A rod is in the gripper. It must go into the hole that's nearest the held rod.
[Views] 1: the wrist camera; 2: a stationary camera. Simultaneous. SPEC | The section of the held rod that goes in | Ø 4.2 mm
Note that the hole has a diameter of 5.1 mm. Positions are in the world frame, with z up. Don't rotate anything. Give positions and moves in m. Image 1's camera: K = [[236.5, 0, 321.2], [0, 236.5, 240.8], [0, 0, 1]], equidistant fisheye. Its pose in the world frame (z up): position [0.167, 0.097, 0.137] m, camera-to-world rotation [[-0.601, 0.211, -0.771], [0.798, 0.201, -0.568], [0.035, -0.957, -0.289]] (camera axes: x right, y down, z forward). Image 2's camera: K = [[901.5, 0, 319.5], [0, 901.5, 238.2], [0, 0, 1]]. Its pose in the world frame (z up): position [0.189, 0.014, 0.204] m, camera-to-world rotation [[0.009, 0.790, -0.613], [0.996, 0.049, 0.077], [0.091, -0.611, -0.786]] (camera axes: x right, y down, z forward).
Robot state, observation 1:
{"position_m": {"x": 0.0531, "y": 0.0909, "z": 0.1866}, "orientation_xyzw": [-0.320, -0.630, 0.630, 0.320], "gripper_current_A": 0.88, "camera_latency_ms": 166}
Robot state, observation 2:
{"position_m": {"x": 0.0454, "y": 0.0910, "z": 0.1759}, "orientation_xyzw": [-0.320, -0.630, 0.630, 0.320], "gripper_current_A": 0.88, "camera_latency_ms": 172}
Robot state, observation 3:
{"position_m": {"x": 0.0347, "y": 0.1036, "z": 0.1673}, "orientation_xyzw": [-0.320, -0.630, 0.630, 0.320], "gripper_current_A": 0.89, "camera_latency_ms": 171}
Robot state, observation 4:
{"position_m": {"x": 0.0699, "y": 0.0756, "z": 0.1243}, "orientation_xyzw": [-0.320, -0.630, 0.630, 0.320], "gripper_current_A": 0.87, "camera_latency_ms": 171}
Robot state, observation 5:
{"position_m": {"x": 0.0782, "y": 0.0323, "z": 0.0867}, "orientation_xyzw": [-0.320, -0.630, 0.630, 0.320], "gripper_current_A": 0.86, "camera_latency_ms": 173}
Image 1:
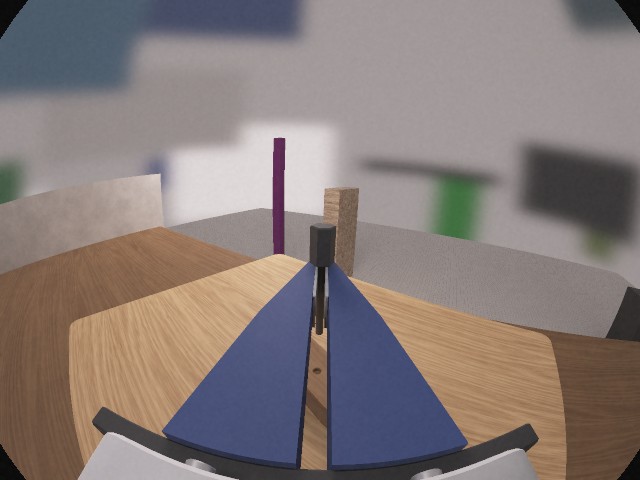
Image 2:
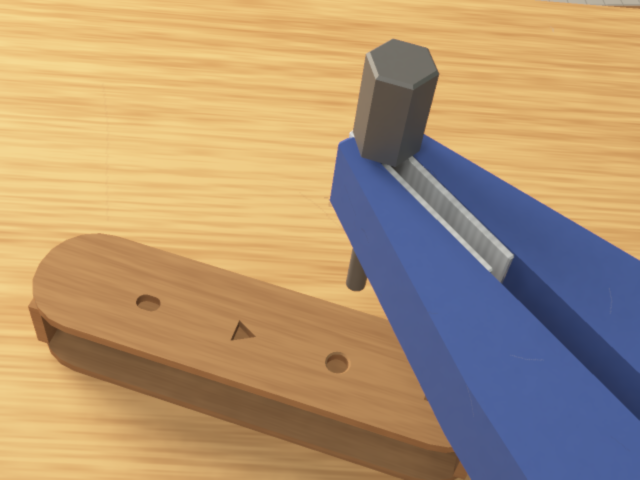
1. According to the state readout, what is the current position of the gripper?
{"x": 0.0782, "y": 0.0323, "z": 0.0867}
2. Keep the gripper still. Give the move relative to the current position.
{"x": 0.0000, "y": 0.0000, "z": 0.0000}
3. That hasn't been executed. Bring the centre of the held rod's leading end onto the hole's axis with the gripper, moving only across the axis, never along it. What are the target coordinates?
{"x": 0.0784, "y": 0.0320, "z": 0.0867}
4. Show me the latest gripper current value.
0.86 A
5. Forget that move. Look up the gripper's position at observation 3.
{"x": 0.0347, "y": 0.1036, "z": 0.1673}
